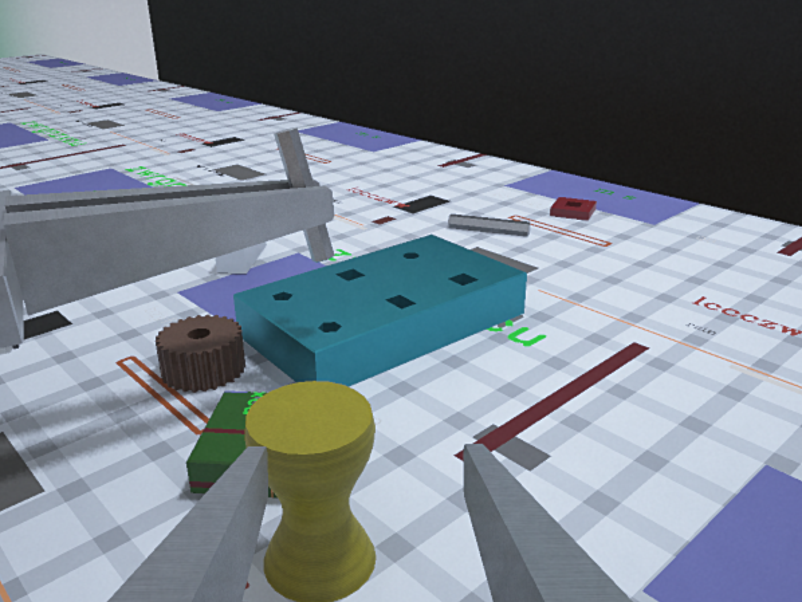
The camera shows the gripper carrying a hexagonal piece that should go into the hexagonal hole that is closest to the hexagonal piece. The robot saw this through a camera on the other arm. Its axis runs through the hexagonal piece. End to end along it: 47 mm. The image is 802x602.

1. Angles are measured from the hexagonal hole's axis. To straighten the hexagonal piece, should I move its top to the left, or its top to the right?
Top to the right

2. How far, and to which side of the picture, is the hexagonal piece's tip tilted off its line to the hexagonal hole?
13° to the right

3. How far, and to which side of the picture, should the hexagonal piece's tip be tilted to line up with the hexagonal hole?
13° to the left

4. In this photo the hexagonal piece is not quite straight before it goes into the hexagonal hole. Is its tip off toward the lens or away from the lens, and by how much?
Toward the lens, 9°

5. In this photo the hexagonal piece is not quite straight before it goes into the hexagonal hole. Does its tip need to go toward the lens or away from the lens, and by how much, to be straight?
Away from the lens, 9°

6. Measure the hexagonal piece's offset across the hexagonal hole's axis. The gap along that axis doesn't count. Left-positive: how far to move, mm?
-0.8 mm
